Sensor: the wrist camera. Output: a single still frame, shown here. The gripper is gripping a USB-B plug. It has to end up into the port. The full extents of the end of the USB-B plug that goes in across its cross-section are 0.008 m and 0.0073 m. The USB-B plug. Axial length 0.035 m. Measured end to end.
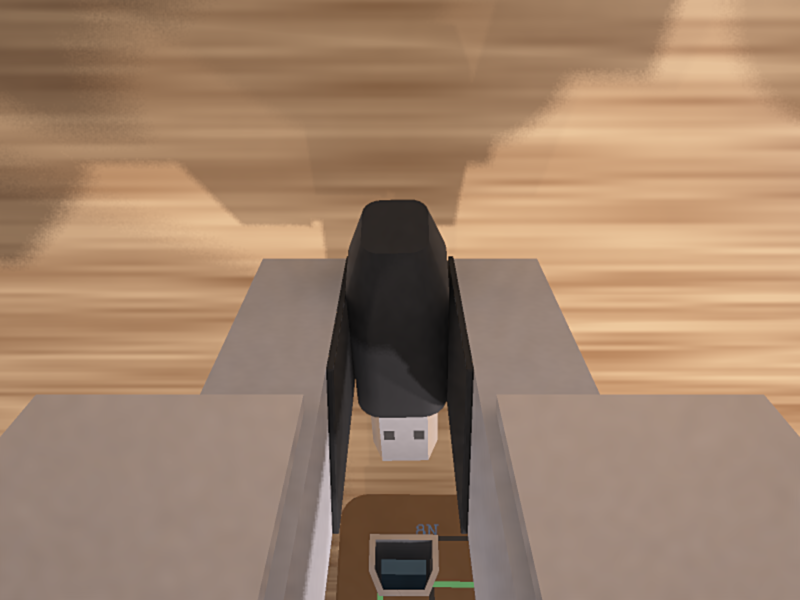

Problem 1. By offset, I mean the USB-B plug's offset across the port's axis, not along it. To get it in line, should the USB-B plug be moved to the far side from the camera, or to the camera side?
To the camera side, 5 mm.

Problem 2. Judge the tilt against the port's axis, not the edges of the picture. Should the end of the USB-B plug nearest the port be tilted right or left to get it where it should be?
left

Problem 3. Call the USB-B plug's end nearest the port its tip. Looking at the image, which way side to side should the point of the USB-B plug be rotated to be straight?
Left
